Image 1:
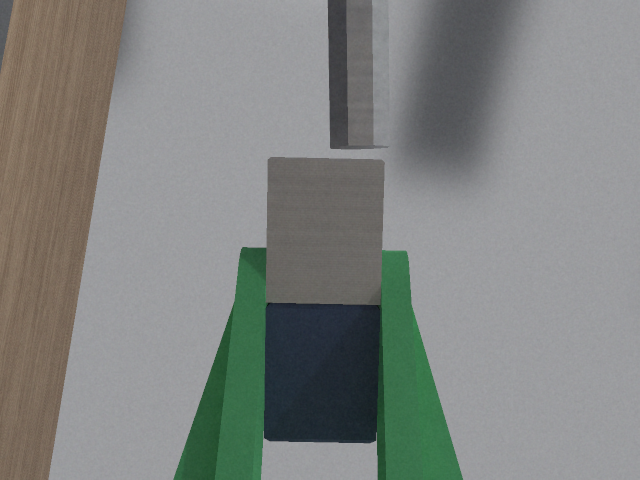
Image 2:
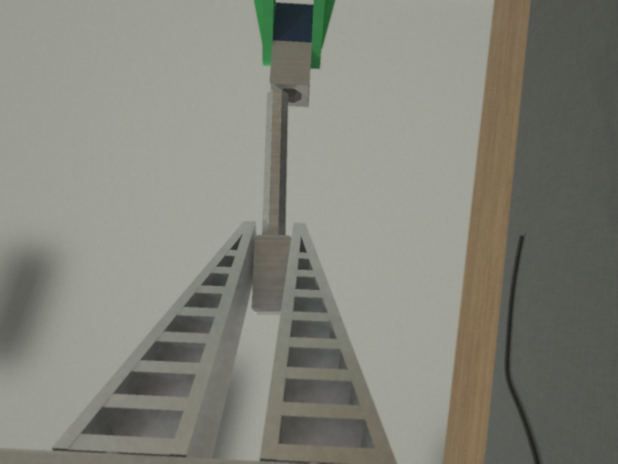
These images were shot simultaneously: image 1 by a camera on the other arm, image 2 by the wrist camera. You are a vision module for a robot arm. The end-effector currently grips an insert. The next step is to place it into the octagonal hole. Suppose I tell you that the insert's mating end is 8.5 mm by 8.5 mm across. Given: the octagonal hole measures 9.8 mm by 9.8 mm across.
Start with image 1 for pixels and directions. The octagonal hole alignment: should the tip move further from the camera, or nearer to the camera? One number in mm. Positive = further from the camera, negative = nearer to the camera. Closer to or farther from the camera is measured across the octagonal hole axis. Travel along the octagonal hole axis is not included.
+2.0
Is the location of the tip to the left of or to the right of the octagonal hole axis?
Right
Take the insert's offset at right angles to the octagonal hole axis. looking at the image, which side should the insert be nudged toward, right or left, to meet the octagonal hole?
left
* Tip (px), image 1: (359, 147)
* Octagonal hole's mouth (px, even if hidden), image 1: (326, 160)
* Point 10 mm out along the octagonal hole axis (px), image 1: (327, 92)
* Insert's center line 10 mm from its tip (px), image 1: (358, 77)
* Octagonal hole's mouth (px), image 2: (289, 95)
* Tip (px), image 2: (277, 96)
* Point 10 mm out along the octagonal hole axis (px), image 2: (288, 116)
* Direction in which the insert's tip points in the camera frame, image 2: [0.00, -0.96, 0.28]
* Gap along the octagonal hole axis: 1.9 mm
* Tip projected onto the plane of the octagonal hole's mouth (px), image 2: (278, 92)
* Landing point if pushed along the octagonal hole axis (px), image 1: (358, 160)
